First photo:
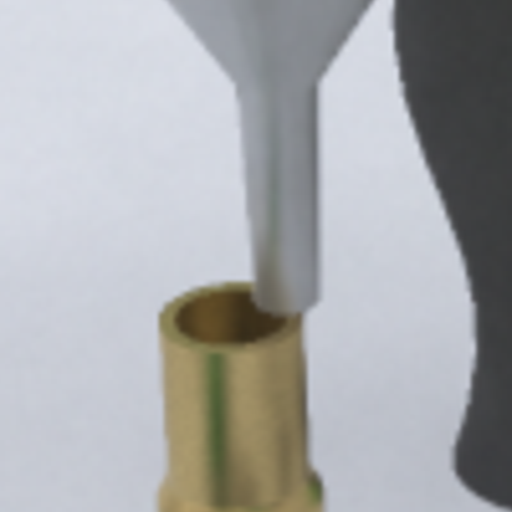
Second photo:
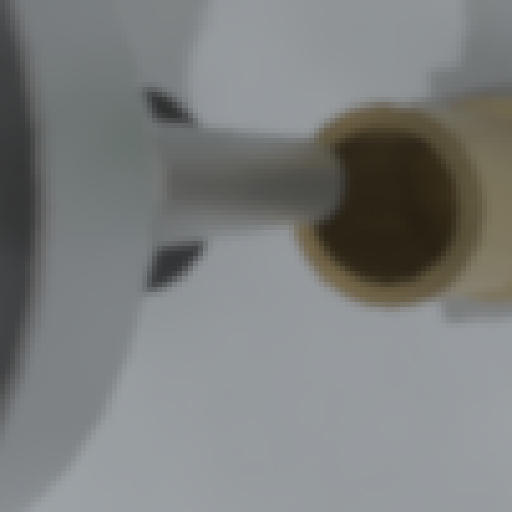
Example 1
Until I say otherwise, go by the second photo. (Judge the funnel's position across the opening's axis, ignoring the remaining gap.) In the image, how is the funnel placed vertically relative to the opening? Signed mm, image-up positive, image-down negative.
+3.1 mm

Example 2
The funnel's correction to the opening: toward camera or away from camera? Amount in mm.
Toward camera, 9.4 mm.

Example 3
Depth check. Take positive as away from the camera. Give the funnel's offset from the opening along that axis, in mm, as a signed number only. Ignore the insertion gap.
+9.4
